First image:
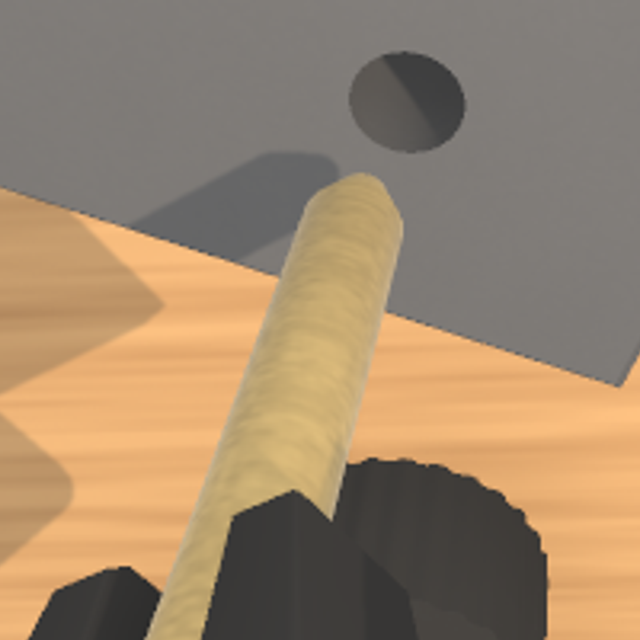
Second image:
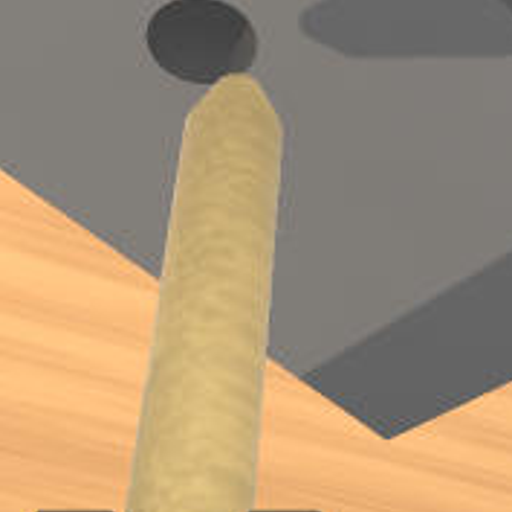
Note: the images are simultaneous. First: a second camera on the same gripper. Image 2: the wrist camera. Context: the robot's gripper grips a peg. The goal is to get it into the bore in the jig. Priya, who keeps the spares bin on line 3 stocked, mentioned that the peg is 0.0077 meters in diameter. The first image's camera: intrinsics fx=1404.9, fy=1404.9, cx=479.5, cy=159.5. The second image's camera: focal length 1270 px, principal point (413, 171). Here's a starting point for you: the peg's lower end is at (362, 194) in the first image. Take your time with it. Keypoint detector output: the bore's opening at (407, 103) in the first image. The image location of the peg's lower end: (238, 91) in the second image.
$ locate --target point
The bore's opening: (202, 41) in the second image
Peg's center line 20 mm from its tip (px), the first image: (313, 354)
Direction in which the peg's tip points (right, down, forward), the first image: [0.09, -0.51, 0.86]
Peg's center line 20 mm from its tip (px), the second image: (216, 285)
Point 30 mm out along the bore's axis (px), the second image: (155, 311)
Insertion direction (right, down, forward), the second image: [-0.01, -0.69, 0.72]
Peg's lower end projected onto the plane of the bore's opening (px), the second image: (247, 27)
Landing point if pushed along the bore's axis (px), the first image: (376, 137)
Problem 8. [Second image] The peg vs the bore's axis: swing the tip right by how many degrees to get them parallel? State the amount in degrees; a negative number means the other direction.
+1
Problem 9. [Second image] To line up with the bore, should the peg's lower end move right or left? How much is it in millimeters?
4 mm left
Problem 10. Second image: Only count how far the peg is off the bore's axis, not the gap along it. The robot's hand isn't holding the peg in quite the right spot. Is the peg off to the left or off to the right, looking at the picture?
It's off to the right.
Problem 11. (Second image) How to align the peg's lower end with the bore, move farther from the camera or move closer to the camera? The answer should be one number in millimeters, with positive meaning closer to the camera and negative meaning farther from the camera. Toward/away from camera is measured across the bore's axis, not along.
-2
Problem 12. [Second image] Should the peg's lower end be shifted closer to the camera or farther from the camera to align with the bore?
Farther
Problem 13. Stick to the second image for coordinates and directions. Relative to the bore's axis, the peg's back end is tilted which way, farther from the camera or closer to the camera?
Farther
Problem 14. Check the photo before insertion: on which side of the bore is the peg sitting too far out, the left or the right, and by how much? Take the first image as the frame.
The left, 2 mm
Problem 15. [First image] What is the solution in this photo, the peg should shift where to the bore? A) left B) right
B
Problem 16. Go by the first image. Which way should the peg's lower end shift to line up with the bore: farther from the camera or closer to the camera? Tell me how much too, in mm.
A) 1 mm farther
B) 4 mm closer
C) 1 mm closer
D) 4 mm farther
B
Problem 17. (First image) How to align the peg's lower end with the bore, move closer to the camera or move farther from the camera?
Closer
